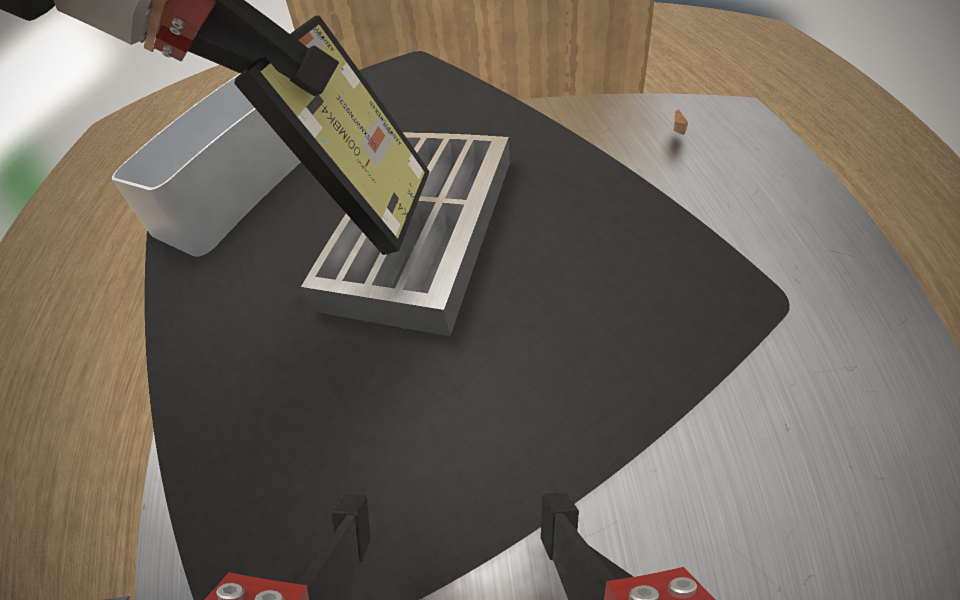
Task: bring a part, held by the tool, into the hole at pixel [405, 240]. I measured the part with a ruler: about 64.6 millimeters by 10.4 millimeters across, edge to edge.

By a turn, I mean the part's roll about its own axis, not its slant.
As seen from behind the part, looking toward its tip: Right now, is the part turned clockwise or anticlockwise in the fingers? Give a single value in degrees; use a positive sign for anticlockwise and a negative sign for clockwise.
27.7

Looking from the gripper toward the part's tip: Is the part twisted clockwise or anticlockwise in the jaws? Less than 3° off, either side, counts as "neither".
anticlockwise

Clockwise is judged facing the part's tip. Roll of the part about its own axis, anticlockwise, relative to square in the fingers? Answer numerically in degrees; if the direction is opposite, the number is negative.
-27.7
